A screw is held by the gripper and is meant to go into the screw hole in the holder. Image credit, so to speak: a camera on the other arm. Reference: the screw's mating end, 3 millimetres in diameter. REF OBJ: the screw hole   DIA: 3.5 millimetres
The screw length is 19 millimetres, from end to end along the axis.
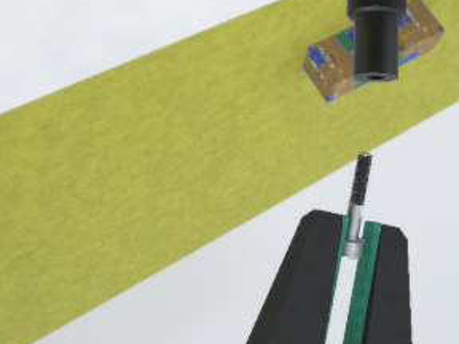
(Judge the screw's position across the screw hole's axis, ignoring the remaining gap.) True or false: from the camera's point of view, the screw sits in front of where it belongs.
True
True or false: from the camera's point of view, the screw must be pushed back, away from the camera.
True
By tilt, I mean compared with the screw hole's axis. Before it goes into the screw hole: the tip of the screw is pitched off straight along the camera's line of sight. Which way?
Toward the lens
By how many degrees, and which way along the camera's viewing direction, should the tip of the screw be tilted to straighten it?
12° away from the camera
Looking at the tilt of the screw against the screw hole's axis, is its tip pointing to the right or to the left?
Right
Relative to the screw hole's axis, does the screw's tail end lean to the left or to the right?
Left
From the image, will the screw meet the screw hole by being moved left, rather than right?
No
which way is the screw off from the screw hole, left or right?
left
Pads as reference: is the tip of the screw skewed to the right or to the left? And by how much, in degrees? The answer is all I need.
7° left
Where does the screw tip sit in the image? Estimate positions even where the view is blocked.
[365, 153]
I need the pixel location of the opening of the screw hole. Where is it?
[375, 77]
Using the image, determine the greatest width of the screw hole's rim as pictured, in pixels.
18
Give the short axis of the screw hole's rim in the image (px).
4
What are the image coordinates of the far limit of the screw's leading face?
[365, 152]
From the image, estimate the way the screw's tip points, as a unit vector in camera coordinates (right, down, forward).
[0.18, -0.98, 0.02]
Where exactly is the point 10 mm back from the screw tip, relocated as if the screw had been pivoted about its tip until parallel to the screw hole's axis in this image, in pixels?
[364, 209]
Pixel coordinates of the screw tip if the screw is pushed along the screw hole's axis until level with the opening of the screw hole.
[366, 73]
